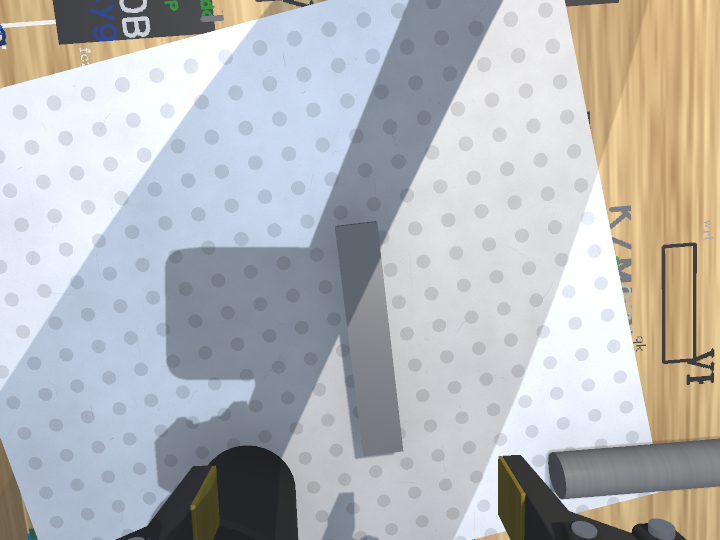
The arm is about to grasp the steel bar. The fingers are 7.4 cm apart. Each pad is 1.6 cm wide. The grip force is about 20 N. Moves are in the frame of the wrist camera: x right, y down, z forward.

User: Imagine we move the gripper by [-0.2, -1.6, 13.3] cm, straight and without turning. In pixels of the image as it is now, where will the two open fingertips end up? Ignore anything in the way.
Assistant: [285, 351] and [423, 347]

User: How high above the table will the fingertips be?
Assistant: 2.8 cm

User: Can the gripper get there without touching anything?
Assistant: Yes

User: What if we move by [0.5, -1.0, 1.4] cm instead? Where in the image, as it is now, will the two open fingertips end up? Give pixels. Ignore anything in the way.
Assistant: [247, 440] and [500, 431]

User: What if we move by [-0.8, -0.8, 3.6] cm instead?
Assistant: [224, 423] and [443, 416]
